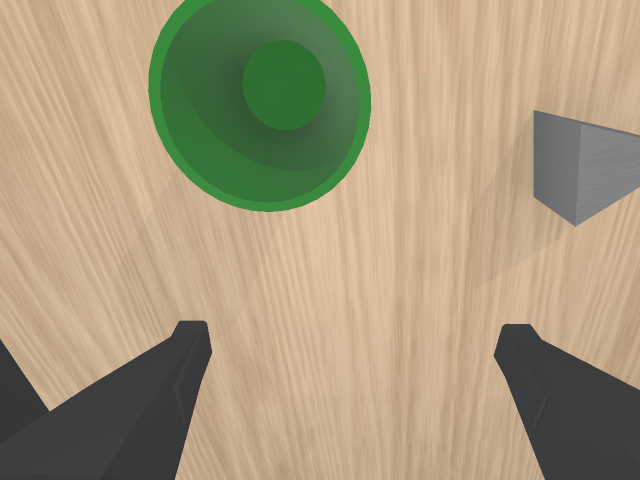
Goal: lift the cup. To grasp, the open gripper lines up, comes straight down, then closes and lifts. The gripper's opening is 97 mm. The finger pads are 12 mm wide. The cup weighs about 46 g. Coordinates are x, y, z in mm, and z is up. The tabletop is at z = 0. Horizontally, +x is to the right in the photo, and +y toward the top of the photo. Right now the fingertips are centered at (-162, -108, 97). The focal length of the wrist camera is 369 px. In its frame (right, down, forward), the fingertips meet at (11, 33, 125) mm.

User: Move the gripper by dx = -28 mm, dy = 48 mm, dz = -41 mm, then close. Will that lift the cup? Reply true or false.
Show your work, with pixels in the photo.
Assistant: Open fingertips: (149, 165) and (406, 166)
Their height above the table: 56 mm
Way in: clear.
The fingers overlap it by 20 mm from their tips.
Width at the pads: 58 mm
Once gripped, the pads press on it about 20° from head-on.
Weight: about 46 g
Center of mass: (276, 95), 24 mm horizontally from the middle of where it's gripped
The pads can hold that.
Answer: true

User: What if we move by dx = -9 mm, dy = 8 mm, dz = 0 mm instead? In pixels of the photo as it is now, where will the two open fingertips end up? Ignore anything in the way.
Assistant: (180, 317) and (476, 321)

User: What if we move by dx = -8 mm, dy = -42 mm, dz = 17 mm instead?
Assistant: (190, 462) and (468, 466)

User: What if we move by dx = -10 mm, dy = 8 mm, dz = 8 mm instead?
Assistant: (166, 335) and (481, 339)

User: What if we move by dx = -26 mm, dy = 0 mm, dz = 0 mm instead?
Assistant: (133, 336) and (419, 339)
